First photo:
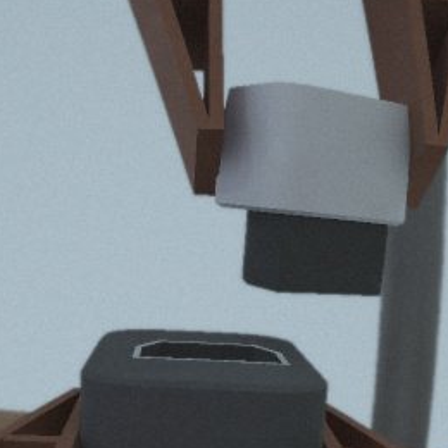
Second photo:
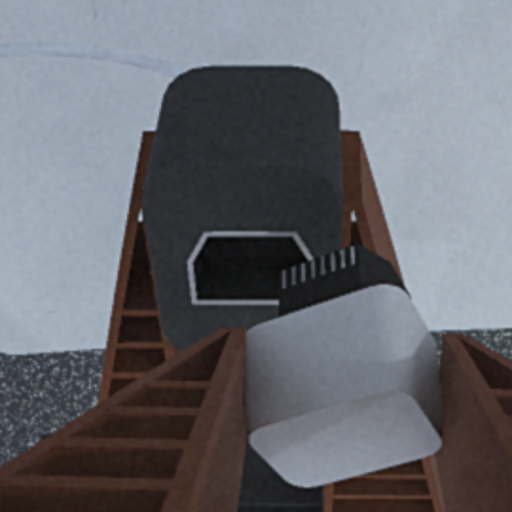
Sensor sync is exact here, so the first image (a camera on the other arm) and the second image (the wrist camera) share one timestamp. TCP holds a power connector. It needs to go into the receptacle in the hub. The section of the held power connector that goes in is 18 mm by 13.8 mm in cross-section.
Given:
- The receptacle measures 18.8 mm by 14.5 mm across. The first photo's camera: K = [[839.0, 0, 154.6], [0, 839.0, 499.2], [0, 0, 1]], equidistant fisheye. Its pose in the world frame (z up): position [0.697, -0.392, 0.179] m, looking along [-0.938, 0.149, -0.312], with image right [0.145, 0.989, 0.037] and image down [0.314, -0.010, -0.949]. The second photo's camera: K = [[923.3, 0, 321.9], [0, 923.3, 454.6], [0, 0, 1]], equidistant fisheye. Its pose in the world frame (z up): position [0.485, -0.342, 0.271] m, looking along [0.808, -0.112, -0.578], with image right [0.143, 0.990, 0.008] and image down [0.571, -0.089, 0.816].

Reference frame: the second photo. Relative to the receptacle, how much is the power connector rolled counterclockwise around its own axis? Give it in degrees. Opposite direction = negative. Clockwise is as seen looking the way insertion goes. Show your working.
Across its tip, its midline runs from [283, 303] to [393, 266]
Matched to the receptacle, that would run from [277, 285] to [397, 285]
So it's rolled about 27° counterclockwise
=> 27
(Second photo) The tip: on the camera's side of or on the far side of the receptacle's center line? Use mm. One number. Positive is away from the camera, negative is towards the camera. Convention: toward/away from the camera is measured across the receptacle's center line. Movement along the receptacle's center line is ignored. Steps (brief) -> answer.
The second photo: tip at [337, 285], receptacle at [251, 269]
The first photo: tip at [302, 287], receptacle at [209, 351]
Let g be the gap along the axis, d the offset away from the second photo's camera, and s the offset to the right in the second photo
s ≈ 13.3 mm
In the second photo it looks 1.5 mm out along the axis: 0.7 g + 0.71 d - 0.05 s = 1.5
In the first photo it looks 10.1 mm out along the axis: 0.99 g - 0.15 d + 0.01 s = 10.1
Solving: g = 9.2 mm, d = -6.0 mm
=> -6.0
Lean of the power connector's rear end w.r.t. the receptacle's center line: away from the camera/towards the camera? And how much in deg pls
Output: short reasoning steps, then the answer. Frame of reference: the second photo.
If it were straight, the power connector would be seen about 45° from end-on
It's seen about 47° from end-on
Its rear end leans 47 - 45 = 2° away from the camera, so its tip points towards the camera
=> Away, 2°
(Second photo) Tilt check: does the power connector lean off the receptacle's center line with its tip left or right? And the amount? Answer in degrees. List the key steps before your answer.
Tip at [337, 285]
20 mm back along its center line: [343, 393]
If it were straight, that would be at [340, 390]
The difference has a component of 3.8 px right
At about 7.38 px/mm, that's 3.8 / 7.38 = 0.5 mm
Its rear end leans asin(0.5 / 20) = 1° that way, so its tip points left
=> Left, 1°
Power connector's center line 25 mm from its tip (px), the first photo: [317, 116]
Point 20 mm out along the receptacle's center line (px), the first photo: [216, 207]
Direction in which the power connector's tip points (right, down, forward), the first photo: [-0.06, 0.93, 0.36]
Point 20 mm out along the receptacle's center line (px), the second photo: [245, 364]
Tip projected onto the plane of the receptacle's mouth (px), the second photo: [336, 243]
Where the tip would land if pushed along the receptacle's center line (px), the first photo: [298, 350]
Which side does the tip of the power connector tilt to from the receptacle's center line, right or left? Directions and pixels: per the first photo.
Left
